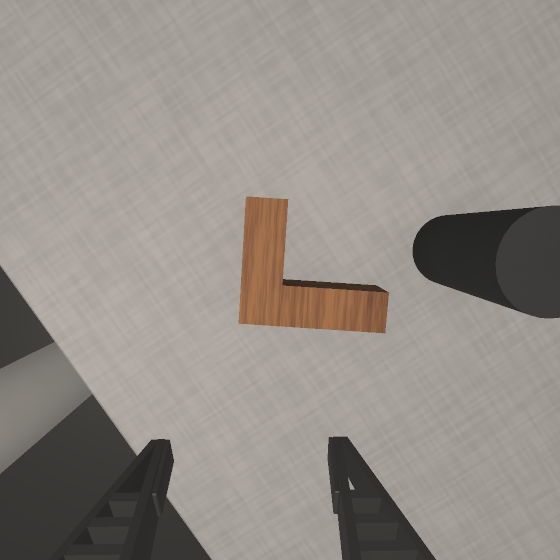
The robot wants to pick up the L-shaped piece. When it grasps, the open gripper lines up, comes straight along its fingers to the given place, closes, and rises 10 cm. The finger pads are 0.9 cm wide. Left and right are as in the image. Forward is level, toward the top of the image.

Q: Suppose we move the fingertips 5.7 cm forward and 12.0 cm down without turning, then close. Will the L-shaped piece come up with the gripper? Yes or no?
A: No
